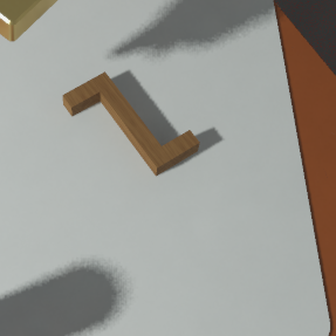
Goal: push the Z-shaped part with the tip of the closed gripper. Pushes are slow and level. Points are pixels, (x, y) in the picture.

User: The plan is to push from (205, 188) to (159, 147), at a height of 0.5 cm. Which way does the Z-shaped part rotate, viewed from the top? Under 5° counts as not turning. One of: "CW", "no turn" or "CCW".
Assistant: no turn
